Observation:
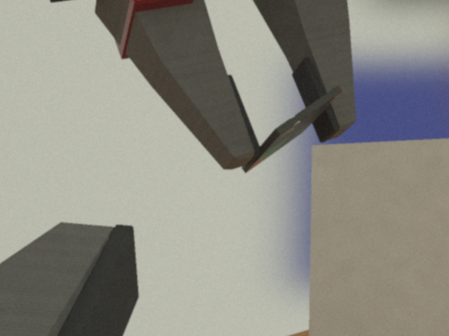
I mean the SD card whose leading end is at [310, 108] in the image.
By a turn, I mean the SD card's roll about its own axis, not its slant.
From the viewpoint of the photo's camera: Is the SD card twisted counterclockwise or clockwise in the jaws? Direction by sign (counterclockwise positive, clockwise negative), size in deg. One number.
+17.5
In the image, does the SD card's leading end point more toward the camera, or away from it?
Toward
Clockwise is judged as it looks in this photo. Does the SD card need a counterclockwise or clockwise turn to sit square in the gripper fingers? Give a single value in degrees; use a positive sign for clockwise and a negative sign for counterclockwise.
+17.5
